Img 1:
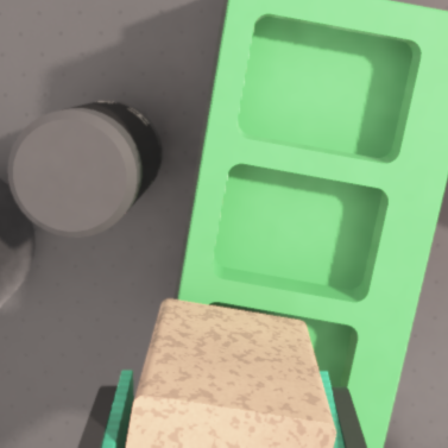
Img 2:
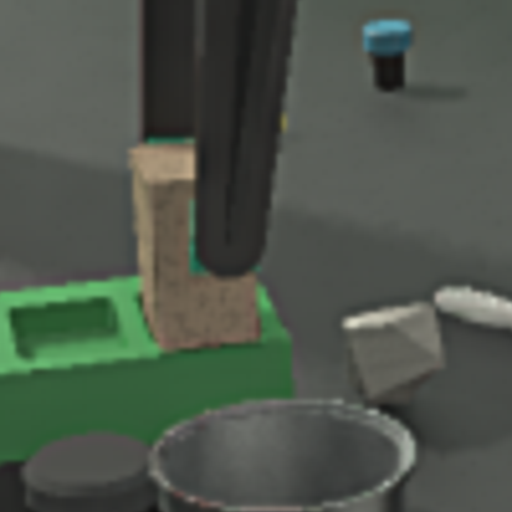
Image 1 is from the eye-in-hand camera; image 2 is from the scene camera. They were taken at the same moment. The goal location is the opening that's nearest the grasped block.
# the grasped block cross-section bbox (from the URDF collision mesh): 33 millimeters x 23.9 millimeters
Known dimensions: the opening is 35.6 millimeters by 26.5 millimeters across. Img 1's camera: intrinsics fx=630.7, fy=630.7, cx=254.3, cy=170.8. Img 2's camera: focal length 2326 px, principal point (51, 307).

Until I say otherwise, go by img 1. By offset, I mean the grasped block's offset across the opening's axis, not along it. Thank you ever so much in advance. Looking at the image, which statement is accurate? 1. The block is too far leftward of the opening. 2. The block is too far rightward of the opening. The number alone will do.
1

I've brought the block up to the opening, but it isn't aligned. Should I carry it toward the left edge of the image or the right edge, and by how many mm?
The right edge, 10.6 mm

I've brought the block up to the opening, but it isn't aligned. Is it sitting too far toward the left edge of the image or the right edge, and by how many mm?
The left edge, 10.6 mm

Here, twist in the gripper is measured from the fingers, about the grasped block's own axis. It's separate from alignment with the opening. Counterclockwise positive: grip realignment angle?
+9°

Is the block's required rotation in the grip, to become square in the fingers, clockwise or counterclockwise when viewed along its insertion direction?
Counterclockwise

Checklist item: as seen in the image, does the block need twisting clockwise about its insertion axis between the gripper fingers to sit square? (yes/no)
No

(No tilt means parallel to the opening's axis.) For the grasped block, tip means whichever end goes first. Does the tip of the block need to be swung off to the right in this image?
Yes.

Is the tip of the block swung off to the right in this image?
No.

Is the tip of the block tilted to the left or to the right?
The tip is tilted to the left.

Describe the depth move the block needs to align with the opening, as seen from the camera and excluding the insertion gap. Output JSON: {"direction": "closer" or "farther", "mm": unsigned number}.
{"direction": "farther", "mm": 2.2}

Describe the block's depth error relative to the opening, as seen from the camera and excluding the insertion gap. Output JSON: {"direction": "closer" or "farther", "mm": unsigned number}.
{"direction": "closer", "mm": 2.2}
